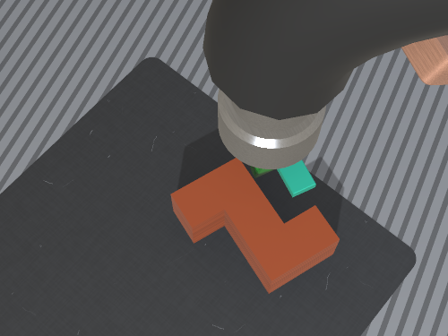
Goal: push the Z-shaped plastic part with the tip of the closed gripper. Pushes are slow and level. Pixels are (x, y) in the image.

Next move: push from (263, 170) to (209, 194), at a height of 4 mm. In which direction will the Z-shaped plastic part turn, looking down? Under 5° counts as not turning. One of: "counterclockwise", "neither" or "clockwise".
counterclockwise

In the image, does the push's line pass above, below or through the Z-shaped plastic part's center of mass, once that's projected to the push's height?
Above it

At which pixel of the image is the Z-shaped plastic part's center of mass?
(253, 224)

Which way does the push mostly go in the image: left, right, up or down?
left
